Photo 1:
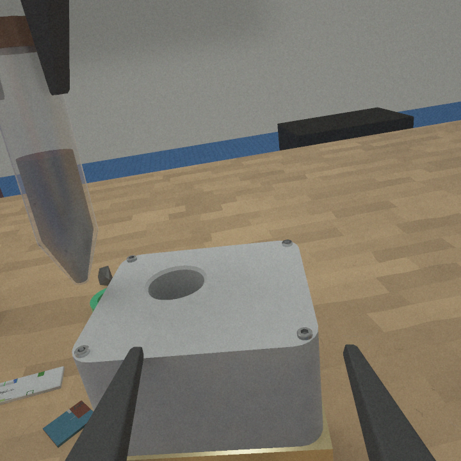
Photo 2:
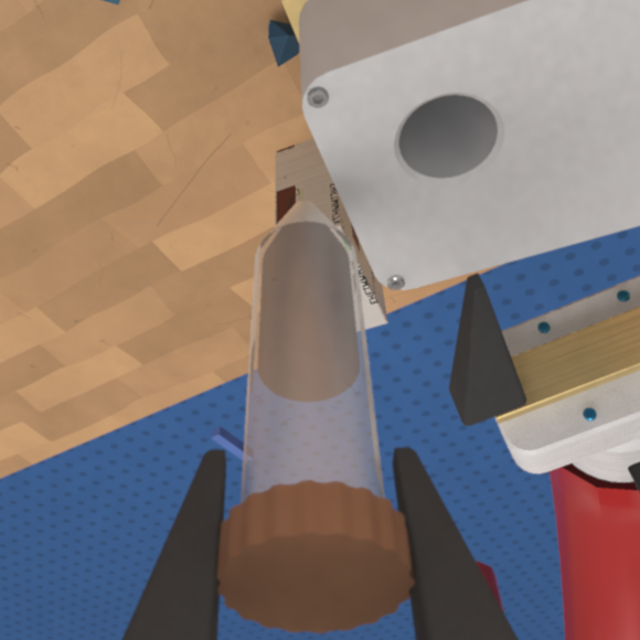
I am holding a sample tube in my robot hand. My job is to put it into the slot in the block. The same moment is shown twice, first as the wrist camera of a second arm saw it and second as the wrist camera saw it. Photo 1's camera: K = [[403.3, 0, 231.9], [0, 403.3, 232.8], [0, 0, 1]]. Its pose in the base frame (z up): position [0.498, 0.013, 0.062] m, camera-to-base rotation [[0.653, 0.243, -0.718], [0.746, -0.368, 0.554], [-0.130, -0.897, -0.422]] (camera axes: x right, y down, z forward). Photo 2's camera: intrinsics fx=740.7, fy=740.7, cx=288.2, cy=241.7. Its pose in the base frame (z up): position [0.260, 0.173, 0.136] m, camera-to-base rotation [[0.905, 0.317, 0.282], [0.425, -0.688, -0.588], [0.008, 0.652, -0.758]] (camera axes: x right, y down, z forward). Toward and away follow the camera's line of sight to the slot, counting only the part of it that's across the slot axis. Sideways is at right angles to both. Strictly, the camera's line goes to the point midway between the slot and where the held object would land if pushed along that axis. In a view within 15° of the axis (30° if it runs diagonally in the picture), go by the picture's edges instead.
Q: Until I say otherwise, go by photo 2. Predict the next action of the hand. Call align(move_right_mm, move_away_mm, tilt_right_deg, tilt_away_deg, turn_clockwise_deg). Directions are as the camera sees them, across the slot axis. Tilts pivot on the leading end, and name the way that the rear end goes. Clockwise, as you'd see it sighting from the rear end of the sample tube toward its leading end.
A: align(42.6, -10.1, 0, 3, 0)
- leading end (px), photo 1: (81, 281)
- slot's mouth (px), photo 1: (175, 281)
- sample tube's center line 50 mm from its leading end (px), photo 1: (52, 179)
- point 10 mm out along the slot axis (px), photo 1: (171, 263)
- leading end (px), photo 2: (304, 209)
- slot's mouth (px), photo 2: (448, 141)
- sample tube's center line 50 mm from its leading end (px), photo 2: (307, 334)
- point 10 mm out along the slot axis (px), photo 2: (455, 162)
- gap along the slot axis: 6.4 mm
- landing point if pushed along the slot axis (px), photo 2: (303, 196)
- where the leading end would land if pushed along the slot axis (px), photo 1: (85, 292)
